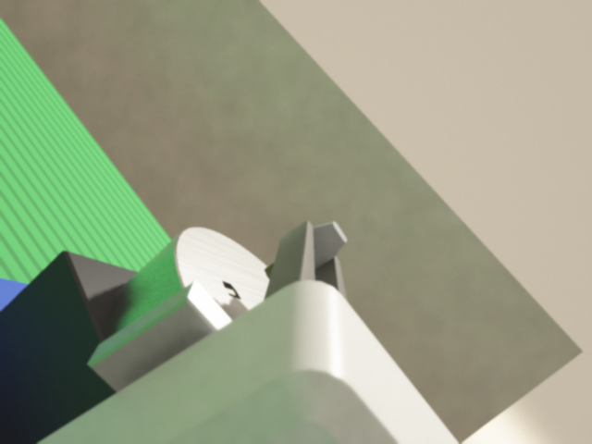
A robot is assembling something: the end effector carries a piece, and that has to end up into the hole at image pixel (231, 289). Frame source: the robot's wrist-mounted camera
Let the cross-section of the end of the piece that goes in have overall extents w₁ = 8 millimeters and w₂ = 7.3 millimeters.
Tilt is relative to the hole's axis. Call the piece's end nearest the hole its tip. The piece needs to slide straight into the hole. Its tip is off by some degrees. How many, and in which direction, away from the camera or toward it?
5 degrees, away from the camera.
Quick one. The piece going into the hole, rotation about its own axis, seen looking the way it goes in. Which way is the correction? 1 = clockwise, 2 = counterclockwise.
1
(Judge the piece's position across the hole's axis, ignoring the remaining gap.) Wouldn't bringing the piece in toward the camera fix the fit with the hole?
Yes
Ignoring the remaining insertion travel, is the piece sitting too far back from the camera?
Yes.
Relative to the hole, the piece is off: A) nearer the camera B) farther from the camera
B
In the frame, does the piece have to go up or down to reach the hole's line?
It has to go up in the frame.
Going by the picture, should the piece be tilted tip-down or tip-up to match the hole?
tip-down
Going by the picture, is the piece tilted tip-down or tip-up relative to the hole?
tip-up
